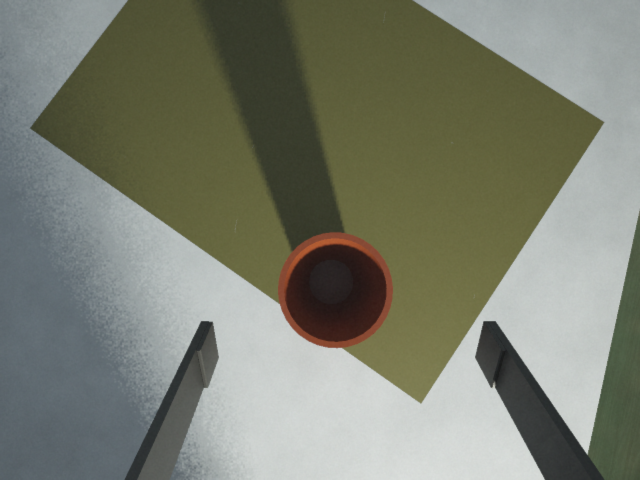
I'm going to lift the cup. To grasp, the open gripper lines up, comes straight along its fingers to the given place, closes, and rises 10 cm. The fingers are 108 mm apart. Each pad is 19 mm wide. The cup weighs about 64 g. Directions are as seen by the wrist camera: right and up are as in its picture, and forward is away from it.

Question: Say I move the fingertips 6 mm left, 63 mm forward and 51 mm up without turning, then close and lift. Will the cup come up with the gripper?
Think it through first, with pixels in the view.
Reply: Open fingertips: (237, 222) and (420, 221)
Their height above the table: 108 mm
Way in: clear.
The fingers overlap it by 13 mm from their tips.
They meet a corner or a slope.
That's too steep for friction to hold.
Answer: No
